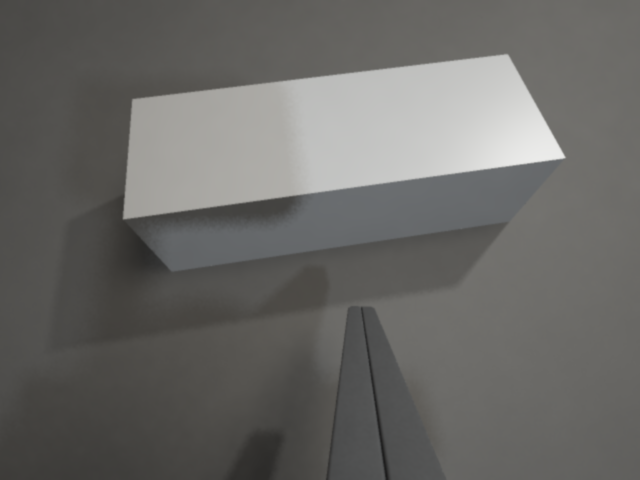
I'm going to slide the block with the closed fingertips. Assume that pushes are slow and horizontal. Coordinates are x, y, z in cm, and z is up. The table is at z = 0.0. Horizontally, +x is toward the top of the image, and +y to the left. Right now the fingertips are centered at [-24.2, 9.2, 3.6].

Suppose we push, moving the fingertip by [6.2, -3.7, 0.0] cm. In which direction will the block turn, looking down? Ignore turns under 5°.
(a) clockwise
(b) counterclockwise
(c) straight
b
